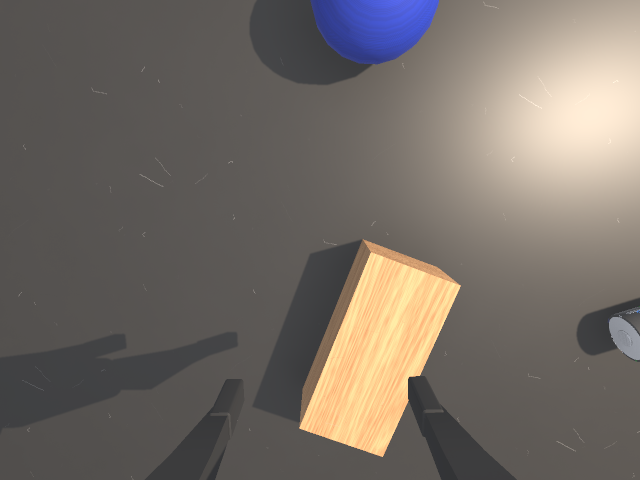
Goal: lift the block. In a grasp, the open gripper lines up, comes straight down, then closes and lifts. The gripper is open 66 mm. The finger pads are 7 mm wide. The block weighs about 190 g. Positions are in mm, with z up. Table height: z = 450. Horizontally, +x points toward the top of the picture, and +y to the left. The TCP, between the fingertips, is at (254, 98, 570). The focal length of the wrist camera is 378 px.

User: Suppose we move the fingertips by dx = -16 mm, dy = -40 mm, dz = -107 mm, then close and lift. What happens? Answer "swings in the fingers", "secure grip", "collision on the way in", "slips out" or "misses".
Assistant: collision on the way in

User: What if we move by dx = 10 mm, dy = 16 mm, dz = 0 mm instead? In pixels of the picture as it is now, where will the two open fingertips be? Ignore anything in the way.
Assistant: (202, 367) and (367, 365)

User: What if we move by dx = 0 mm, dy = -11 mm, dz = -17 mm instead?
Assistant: (276, 369) and (424, 367)

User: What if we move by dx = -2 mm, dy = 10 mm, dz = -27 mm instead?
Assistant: (234, 362) and (373, 359)

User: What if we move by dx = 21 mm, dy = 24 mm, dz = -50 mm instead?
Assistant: (215, 299) and (341, 297)

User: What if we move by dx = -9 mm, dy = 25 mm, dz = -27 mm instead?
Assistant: (203, 375) and (340, 373)

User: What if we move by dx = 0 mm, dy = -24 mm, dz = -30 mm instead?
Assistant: (306, 355) and (443, 353)

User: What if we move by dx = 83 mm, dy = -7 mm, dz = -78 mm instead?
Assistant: (279, 179) and (395, 177)

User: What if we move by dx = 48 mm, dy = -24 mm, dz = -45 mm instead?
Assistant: (307, 251) and (439, 249)
